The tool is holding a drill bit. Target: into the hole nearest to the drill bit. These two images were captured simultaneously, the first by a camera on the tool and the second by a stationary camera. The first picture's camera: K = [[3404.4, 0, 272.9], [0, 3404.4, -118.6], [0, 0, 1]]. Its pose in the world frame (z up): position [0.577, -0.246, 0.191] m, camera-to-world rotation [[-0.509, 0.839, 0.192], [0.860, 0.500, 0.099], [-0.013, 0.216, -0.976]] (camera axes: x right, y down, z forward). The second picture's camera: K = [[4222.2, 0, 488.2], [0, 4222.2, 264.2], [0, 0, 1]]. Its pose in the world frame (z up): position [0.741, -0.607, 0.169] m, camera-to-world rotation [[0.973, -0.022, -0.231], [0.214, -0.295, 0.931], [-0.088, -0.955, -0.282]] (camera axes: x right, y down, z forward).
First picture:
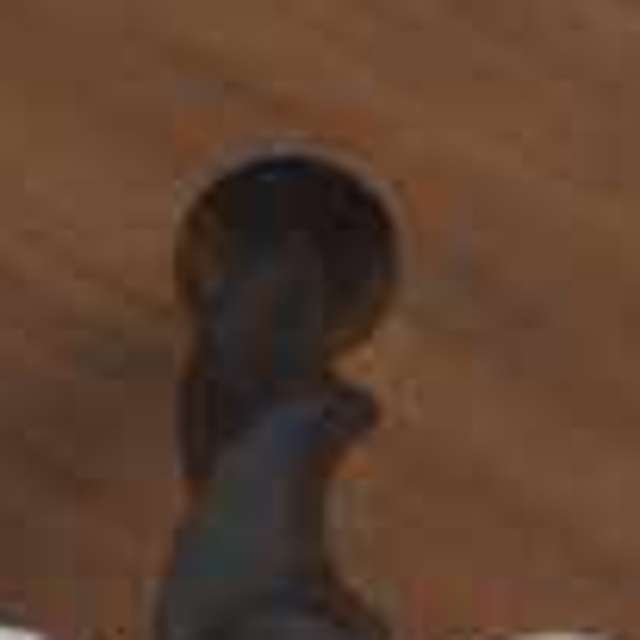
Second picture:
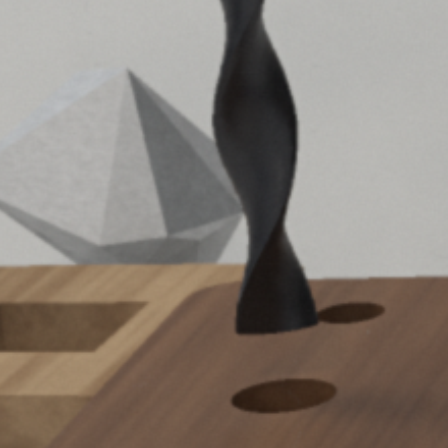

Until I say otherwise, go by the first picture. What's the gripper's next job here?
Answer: It's lined up and straight, so push it straight in.
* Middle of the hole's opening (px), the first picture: [287, 264]
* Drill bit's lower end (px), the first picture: [281, 316]
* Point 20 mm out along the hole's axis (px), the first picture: [283, 421]
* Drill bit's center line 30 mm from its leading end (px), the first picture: [275, 596]
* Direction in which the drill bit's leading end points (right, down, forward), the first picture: [0.01, -0.22, 0.98]
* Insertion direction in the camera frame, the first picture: [0.01, -0.22, 0.98]
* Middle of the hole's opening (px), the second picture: [283, 395]
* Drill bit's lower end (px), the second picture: [277, 327]
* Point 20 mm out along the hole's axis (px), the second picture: [263, 204]
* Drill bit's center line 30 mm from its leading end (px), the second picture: [245, 36]
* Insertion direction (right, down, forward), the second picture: [0.09, 0.96, 0.28]
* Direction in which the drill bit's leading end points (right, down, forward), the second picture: [0.09, 0.96, 0.28]
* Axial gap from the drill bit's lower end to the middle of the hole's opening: 7.2 mm
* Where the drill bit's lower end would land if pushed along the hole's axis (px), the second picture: [284, 396]
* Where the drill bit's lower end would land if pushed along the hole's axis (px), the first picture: [283, 264]
